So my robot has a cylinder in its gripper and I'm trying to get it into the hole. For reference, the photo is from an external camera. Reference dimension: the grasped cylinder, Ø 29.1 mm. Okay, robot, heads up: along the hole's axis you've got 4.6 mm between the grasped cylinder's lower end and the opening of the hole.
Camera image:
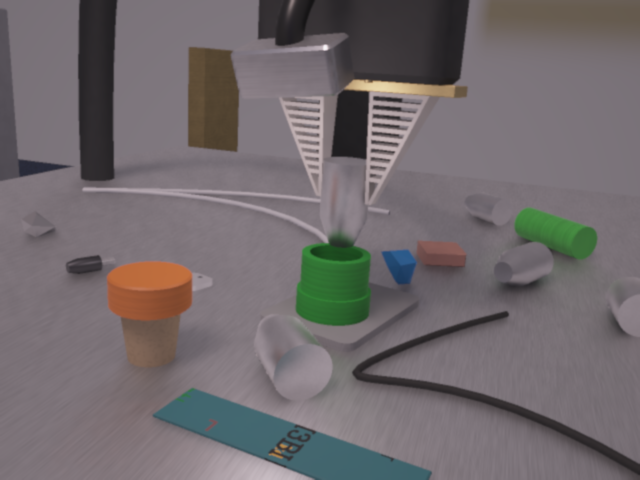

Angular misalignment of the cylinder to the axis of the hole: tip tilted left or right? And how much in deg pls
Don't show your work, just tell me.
0°
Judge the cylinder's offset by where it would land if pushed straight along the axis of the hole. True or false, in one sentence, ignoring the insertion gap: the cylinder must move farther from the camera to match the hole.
False, it must not move farther from the camera.
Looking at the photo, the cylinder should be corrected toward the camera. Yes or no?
Yes
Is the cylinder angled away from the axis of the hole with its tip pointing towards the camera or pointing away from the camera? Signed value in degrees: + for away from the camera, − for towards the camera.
1
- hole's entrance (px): [336, 252]
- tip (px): [341, 244]
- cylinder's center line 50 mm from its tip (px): [347, 163]
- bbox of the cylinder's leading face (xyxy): [328, 240, 353, 247]
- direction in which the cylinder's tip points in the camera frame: [-0.07, 0.96, 0.29]
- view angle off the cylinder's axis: 73°
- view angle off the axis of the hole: 73°
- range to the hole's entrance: 37.1 cm
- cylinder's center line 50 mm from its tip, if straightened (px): [347, 163]
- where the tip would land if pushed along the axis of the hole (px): [340, 251]
